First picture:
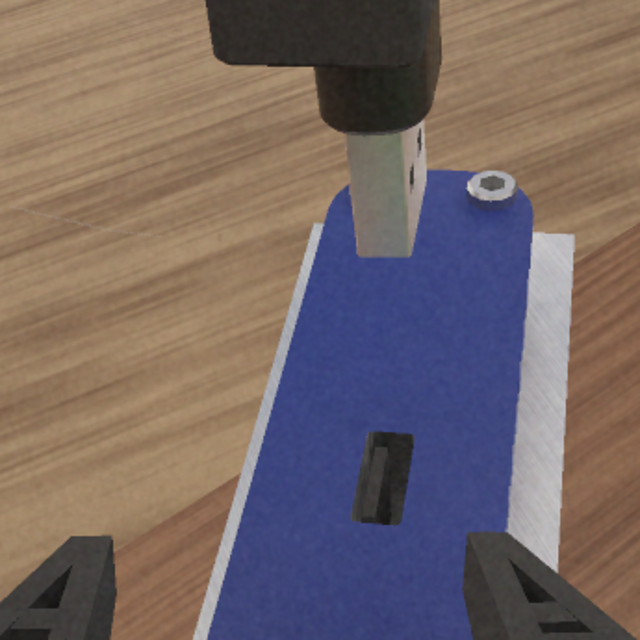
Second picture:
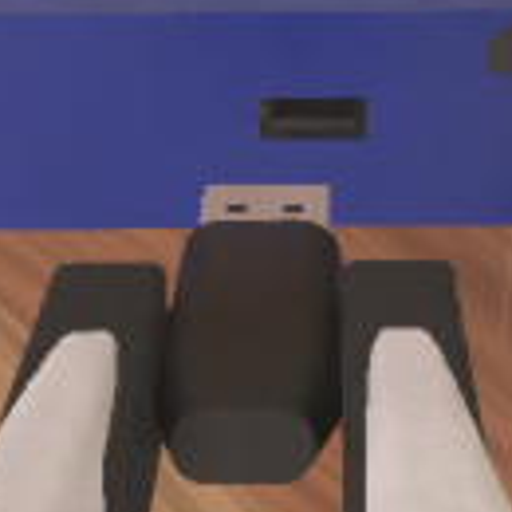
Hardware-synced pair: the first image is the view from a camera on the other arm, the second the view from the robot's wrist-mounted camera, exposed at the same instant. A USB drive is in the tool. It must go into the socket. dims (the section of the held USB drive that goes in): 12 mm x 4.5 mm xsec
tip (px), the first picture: [393, 217]
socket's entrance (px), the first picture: [383, 476]
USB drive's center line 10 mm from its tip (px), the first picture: [384, 112]
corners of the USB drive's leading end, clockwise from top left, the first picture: [377, 178], [427, 177], [411, 259], [357, 259]
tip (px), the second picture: [268, 204]
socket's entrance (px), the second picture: [312, 118]
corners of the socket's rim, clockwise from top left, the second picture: [256, 98], [366, 97], [366, 139], [257, 140]
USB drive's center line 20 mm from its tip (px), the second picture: [257, 302]
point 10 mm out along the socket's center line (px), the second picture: [311, 149]
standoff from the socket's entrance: 29.1 mm
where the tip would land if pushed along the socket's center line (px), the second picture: [275, 108]
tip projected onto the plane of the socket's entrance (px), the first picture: [401, 448]

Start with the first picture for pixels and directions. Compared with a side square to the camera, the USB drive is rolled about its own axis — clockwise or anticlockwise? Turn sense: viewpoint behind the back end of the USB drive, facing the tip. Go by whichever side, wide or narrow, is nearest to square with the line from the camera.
clockwise

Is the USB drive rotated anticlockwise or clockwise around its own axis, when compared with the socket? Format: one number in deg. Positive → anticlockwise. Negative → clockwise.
0

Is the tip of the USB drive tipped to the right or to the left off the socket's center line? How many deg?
right, 3°

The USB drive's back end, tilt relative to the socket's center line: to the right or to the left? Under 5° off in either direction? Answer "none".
none

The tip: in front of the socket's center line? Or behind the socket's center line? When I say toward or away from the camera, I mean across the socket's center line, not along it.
behind

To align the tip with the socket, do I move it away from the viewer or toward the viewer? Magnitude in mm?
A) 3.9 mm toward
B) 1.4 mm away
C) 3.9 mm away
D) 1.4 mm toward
A

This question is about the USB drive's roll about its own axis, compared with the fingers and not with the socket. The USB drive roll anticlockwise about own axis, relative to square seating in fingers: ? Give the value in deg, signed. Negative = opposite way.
0

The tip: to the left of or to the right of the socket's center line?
right

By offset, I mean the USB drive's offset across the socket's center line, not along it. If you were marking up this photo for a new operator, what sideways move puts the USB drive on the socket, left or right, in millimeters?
Left, 2.0 mm
